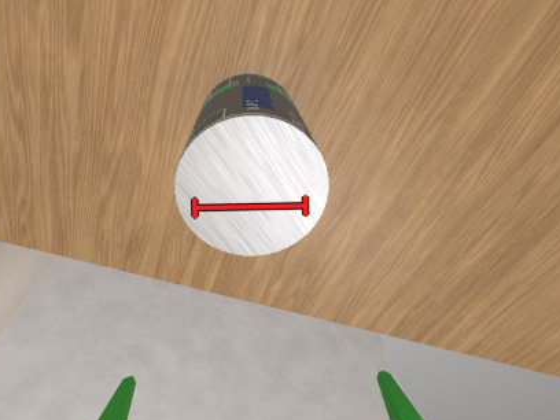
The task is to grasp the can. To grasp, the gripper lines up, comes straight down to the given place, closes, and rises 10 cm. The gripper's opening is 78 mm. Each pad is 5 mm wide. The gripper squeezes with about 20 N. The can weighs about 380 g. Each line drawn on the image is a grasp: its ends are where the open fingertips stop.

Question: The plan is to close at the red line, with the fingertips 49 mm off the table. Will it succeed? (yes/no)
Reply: no
